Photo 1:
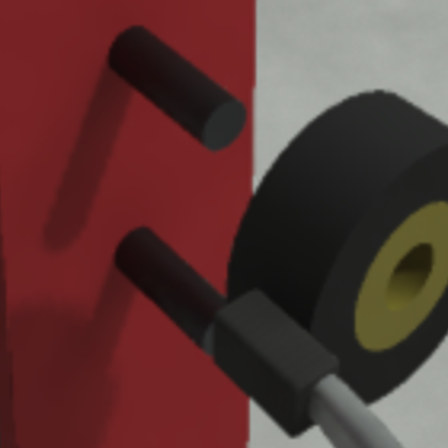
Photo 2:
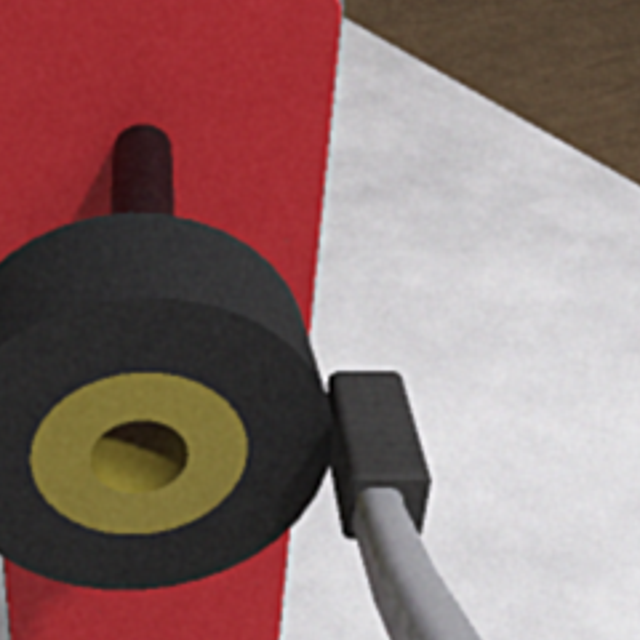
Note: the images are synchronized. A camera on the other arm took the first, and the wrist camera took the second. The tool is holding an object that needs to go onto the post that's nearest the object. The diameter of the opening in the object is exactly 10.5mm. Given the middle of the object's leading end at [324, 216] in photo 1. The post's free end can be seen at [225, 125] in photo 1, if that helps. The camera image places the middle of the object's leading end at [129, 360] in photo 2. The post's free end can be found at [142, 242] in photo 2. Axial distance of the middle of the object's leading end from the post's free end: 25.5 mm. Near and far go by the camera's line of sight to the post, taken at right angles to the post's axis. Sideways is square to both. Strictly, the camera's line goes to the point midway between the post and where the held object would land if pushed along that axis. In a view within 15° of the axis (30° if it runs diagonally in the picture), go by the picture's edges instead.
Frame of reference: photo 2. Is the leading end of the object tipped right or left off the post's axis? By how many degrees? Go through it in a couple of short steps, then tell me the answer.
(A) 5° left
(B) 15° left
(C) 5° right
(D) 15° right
Leading end at [129, 360]
10 mm back along its center line: [135, 416]
If it were straight, that would be at [128, 416]
The difference has a component of 6.8 px right
At about 9.01 px/mm, that's 6.8 / 9.01 = 0.8 mm
Its back end leans asin(0.8 / 10) = 5° that way, so its leading end points left
Answer: A
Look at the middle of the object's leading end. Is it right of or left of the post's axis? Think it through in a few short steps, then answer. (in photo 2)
Leading end at [129, 360], post at [142, 242]
Gap along the axis ≈ 25.5 mm
Pushed straight on, it lands at [130, 242]
Its miss has a component of 11.6 px left
Scale that way ≈ 7.38 px/mm
Offset = 11.6 / 7.38 = 1.6 mm
Answer: left
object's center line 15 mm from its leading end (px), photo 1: [401, 270]
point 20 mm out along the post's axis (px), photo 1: [308, 192]
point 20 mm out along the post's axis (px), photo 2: [142, 331]
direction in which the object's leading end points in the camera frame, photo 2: [-0.07, -0.55, 0.83]
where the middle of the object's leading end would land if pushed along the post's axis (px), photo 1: [217, 130]
